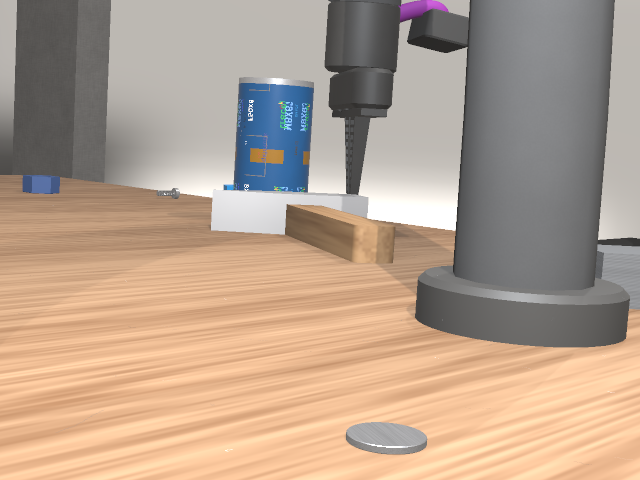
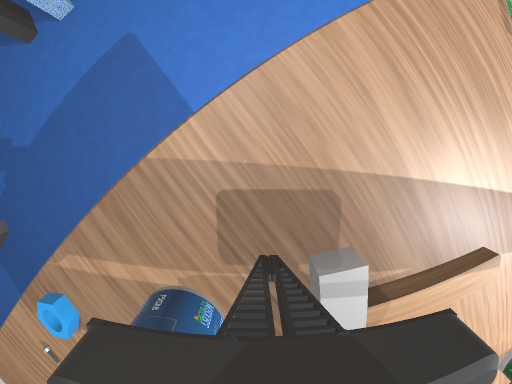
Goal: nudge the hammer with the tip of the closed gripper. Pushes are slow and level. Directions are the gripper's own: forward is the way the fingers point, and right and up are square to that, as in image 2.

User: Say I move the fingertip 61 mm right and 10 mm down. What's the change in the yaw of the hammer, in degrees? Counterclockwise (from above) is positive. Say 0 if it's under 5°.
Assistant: -34

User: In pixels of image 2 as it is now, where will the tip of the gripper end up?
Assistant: [358, 268]

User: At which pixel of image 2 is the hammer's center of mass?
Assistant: [347, 316]
